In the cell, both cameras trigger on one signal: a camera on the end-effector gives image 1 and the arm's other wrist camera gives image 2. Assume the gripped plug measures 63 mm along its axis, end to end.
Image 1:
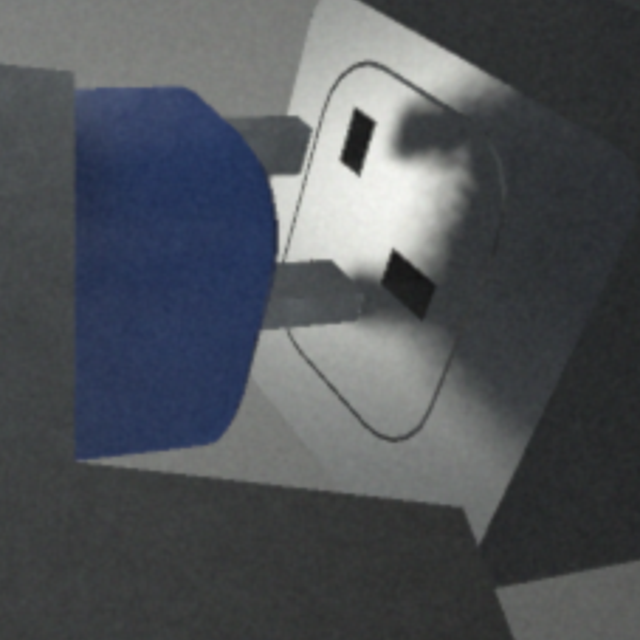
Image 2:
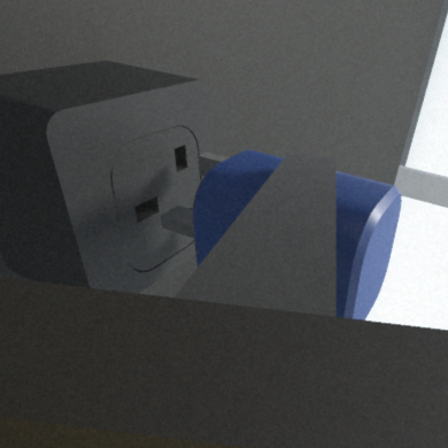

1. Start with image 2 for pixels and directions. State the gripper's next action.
It's lined up and straight, so push it straight in.
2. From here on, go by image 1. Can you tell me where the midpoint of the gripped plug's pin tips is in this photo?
(316, 258)
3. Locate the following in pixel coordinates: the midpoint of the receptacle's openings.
(373, 253)
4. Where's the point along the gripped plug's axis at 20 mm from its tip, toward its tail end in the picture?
(169, 269)
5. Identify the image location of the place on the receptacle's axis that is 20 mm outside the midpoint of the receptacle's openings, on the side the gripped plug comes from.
(232, 266)
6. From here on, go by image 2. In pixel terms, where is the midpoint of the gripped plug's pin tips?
(185, 206)
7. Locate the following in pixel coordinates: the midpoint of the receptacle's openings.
(164, 200)
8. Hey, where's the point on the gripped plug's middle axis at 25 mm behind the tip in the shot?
(254, 228)
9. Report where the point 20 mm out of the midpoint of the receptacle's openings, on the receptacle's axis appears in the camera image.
(216, 217)
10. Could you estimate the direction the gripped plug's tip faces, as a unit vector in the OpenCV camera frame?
[-0.90, -0.31, 0.30]
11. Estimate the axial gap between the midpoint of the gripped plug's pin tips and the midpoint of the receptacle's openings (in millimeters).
8.1
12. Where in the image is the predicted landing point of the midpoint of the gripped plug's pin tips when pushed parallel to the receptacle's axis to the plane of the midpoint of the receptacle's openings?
(165, 200)
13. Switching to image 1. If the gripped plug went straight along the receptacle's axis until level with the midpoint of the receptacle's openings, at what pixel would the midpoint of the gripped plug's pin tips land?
(372, 254)
